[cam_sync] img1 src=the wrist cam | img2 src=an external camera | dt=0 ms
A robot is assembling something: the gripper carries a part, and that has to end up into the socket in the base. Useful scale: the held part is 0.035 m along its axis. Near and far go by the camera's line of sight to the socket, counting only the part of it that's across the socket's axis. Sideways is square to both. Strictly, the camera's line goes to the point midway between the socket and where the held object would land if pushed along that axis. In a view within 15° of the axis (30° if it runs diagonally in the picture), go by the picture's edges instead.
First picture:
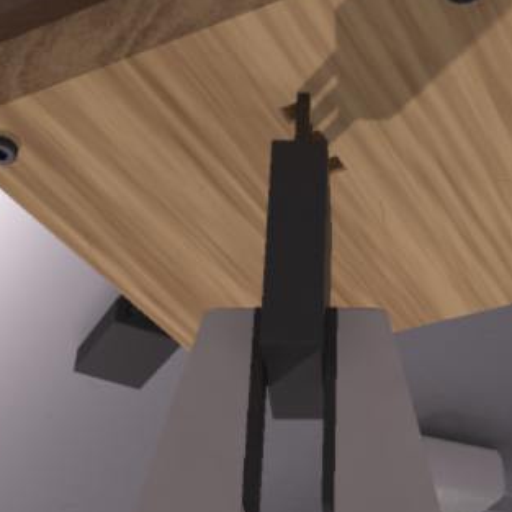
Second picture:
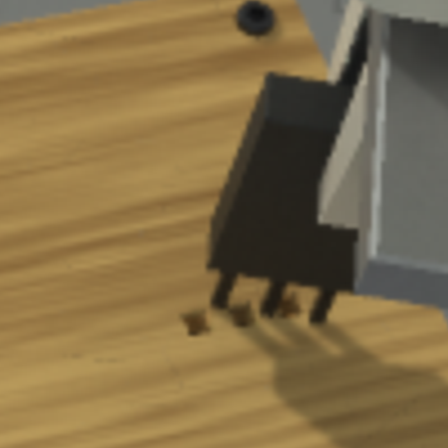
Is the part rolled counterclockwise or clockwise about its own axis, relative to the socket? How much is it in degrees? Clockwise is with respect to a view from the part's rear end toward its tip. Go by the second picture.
Clockwise, 24 deg

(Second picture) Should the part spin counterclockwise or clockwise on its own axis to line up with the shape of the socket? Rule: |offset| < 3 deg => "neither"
Counterclockwise

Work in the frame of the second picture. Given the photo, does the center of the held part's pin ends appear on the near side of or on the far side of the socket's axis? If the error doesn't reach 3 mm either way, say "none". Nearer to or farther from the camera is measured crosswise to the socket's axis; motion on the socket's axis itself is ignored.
none

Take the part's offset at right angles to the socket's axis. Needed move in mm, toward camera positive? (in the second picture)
1.4 mm
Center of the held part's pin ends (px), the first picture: (306, 127)
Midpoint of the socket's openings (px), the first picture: (314, 140)
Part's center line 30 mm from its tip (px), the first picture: (297, 342)
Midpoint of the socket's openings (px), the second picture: (244, 314)
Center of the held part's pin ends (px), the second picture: (267, 310)
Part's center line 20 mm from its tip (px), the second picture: (313, 198)
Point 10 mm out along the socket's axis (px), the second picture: (266, 259)
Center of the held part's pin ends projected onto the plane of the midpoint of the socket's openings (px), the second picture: (266, 311)
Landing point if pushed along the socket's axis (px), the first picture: (306, 126)
